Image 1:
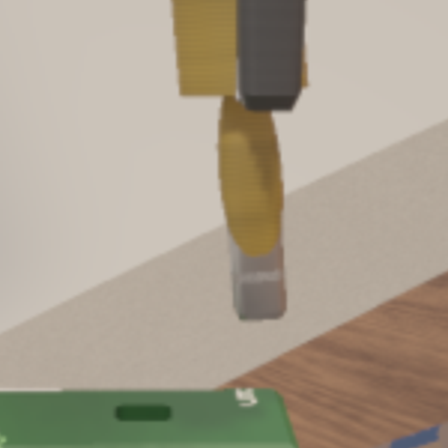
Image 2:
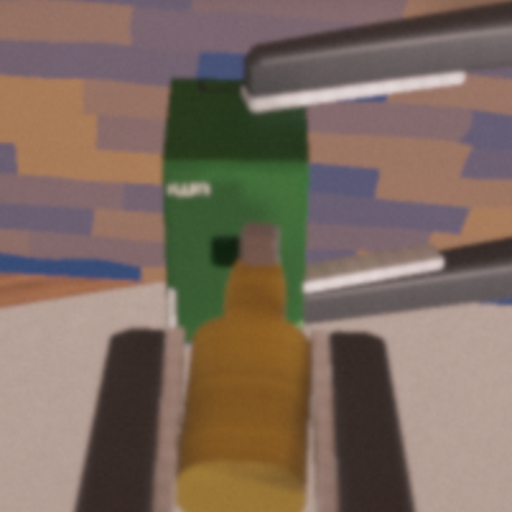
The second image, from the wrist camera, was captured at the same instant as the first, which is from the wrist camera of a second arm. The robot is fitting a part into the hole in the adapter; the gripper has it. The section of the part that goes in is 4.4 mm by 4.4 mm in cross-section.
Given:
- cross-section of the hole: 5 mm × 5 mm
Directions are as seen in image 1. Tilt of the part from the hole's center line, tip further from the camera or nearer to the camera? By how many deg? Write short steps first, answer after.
Tip at (260,316)
10 mm back along its center line: (252,200)
If it were straight, that would be at (262,201)
The difference has a component of 0.9 px further from the camera
At about 2.02 px/mm, that's 0.9 / 2.02 = 0.4 mm
Its tail end leans asin(0.4 / 10) = 2° that way, so its tip points nearer to the camera
=> 2 deg nearer
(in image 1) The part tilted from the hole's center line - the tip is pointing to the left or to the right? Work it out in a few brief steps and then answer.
Tip at (260,316)
10 mm back along its center line: (252,200)
If it were straight, that would be at (262,201)
The difference has a component of 10.5 px to the left
At about 11.87 px/mm, that's 10.5 / 11.87 = 0.9 mm
Its tail end leans asin(0.9 / 10) = 5° that way, so its tip points to the right
=> right
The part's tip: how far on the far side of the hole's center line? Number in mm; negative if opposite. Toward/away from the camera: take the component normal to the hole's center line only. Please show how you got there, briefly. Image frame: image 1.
Image 1: tip at (260,316), hole at (143,412)
Image 2: tip at (260,233), hole at (229,251)
Let g be the gap along the axis, d the offset away from image 1's camera, and s the offset to the right in image 1
s ≈ 10.2 mm
In image 1 it looks 8.3 mm out along the axis: 0.96 g + 0.29 d - 0.01 s = 8.3
In image 2 it looks 3.6 mm across the axis (right is positive): -1.0 d + 0.03 s = 3.6
Solving: g = 9.7 mm, d = -3.3 mm
=> -3.3
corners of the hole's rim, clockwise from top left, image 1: (115,404), (171,404), (172,421), (115,421)
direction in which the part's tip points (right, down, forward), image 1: [0.09, 0.94, 0.32]
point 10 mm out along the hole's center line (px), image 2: (228,300)
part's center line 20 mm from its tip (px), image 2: (251,355)
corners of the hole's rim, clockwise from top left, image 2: (210,235), (249,236), (249,267), (210,267)
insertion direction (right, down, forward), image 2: [0.02, -0.66, 0.75]
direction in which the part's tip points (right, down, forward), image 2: [0.07, -0.72, 0.69]
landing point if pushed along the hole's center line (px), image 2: (260,187)
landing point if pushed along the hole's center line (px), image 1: (258,425)
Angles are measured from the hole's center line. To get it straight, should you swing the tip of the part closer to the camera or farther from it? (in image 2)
farther
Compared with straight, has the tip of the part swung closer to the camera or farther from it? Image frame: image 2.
closer
